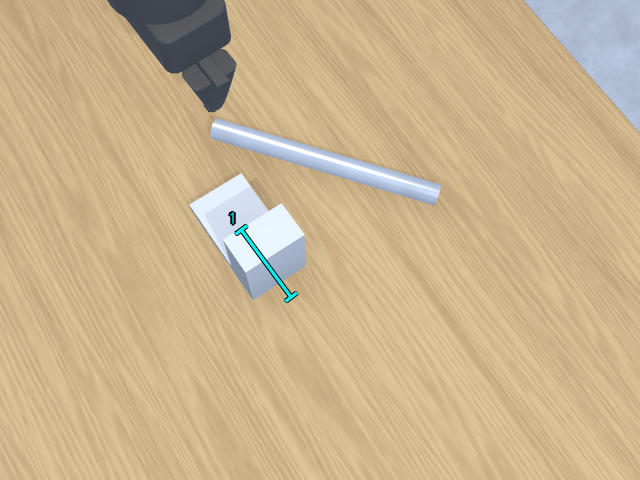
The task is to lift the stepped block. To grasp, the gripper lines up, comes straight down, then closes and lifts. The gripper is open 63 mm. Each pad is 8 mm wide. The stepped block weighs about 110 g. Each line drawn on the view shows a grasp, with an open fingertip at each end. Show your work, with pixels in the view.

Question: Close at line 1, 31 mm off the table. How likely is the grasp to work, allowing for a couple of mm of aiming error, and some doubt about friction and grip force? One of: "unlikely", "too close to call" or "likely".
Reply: Open fingertips: (241, 229) and (291, 297)
Way in: clear.
The fingers overlap it by 36 mm from their tips.
Width at the pads: 27 mm
Once gripped, the pads press on it head-on.
Weight: about 110 g
Center of mass: (259, 245), 12 mm horizontally from the middle of where it's gripped
The pads can hold that.
Answer: likely
